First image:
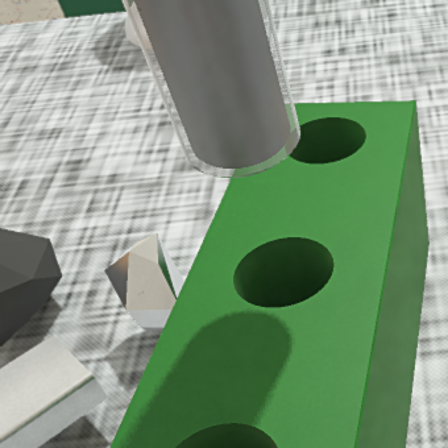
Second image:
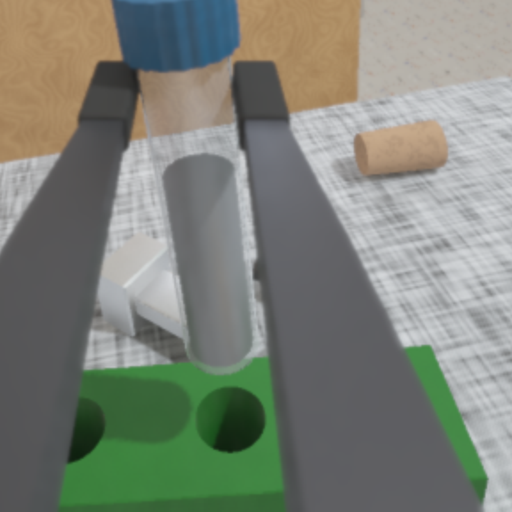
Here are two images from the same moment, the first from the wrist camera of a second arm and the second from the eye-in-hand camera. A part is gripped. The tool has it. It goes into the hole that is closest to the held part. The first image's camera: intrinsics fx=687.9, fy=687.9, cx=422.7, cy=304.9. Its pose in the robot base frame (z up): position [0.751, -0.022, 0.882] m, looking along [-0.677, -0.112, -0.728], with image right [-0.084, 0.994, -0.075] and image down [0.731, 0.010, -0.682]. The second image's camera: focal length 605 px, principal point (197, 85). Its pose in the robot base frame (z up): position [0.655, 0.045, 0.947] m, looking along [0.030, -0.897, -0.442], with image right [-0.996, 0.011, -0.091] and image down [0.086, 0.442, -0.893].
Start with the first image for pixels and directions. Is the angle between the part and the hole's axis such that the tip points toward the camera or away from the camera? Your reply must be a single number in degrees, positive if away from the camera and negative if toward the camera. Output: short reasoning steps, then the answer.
If it were straight, the part would be seen about 59° from end-on
It's seen about 57° from end-on
Its top leans 59 - 57 = 2° toward the camera, so its tip points away from the camera
Final answer: 2

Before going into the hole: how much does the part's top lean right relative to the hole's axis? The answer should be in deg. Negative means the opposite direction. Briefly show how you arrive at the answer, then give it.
Tip at (244, 145)
10 mm back along its center line: (226, 90)
If it were straight, that would be at (227, 89)
The difference has a component of 0.6 px left
At about 6.73 px/mm, that's 0.6 / 6.73 = 0.1 mm
Its top leans asin(0.1 / 10) = 1° that way, so its tip points right
Final answer: -1

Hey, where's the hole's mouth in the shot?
(283, 270)

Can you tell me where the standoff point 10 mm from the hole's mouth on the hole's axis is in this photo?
(271, 231)

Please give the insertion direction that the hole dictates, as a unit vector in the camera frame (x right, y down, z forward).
[0.08, 0.68, 0.73]

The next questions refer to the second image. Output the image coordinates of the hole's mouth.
(230, 417)

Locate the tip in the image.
(222, 345)

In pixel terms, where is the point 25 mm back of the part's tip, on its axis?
(212, 270)

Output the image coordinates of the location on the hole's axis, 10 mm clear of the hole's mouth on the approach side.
(227, 393)

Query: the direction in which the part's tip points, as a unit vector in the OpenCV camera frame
[0.12, 0.89, 0.44]

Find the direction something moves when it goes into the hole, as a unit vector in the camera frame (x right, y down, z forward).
[0.09, 0.89, 0.44]

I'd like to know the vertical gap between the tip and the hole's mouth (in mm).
28.3

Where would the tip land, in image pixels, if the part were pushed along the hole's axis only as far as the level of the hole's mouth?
(229, 417)

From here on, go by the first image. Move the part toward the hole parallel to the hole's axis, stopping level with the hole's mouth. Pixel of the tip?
(283, 271)
